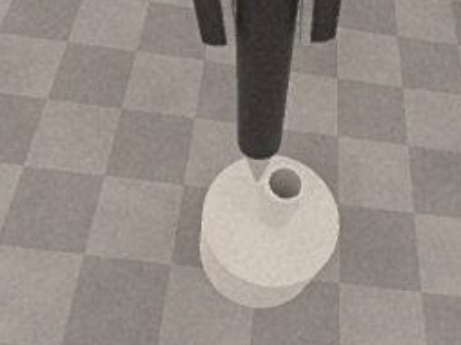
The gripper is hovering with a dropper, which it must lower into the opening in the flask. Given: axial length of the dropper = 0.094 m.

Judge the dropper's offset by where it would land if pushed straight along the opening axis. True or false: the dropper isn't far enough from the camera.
True
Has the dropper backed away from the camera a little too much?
No
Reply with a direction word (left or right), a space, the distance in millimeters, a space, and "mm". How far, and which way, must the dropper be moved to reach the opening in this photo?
right 8.5 mm
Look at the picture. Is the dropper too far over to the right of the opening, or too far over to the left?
left
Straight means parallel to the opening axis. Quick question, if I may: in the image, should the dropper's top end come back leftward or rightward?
It should come back 6° rightward.
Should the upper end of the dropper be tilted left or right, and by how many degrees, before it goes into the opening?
Right, 6 degrees
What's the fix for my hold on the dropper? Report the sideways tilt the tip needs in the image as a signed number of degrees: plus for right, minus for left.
-6°
